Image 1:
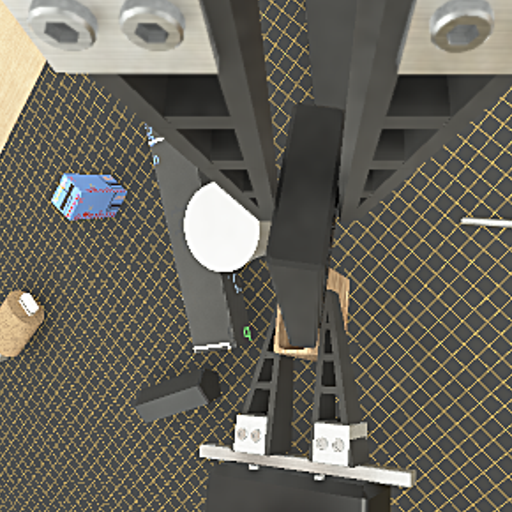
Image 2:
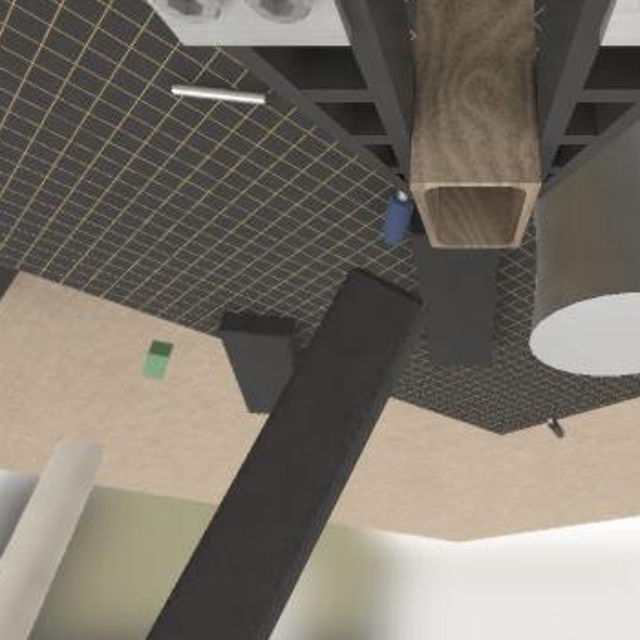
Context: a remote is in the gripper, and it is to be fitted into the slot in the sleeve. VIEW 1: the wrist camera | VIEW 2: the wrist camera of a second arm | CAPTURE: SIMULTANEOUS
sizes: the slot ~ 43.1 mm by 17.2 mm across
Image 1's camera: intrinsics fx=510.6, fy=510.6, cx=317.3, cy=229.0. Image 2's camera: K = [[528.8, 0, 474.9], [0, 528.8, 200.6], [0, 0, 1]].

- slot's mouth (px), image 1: (296, 305)
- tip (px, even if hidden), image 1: (308, 305)
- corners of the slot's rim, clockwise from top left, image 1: (285, 264), (315, 262), (308, 350), (276, 349)
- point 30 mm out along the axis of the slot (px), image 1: (265, 292)
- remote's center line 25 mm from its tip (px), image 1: (308, 293)
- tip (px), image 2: (399, 291)
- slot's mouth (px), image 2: (475, 221)
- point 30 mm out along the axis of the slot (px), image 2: (475, 382)
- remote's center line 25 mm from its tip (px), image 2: (331, 422)
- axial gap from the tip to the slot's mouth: 14.1 mm
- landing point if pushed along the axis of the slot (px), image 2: (402, 218)
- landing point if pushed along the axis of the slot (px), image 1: (321, 310)

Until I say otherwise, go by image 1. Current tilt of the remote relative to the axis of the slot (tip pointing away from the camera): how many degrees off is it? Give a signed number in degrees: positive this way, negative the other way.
24

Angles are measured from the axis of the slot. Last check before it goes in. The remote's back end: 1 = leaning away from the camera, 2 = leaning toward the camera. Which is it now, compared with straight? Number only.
2

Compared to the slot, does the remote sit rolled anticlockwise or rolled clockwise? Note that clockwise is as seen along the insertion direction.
clockwise

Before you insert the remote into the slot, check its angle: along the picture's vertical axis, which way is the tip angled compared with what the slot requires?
Down

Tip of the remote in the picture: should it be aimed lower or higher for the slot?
higher

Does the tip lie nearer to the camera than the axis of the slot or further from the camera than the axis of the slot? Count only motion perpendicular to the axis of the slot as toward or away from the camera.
nearer

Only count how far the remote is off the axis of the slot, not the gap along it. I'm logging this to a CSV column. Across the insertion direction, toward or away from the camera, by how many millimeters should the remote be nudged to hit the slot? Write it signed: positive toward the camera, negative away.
-14.1

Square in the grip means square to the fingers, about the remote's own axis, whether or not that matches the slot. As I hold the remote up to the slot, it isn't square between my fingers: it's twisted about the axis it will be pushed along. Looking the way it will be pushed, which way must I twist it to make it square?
Counterclockwise

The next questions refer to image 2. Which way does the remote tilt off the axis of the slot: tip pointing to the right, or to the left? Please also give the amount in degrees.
26° right

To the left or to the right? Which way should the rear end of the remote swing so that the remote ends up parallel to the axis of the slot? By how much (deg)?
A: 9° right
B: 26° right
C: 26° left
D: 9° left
B
